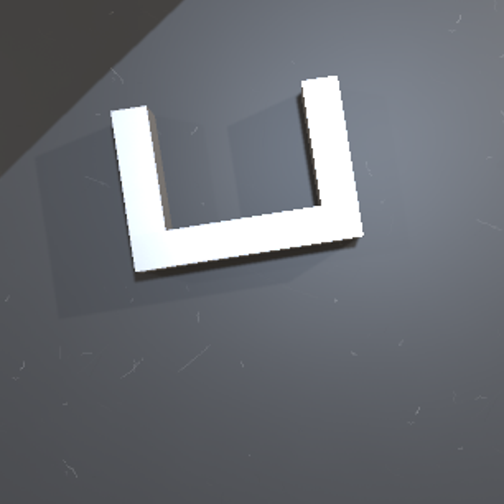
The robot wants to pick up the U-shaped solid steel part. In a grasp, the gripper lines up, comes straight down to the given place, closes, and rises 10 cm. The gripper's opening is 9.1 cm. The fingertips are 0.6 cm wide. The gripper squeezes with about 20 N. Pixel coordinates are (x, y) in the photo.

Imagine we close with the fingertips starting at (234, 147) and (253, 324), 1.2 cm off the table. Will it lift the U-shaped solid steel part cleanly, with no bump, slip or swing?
Yes
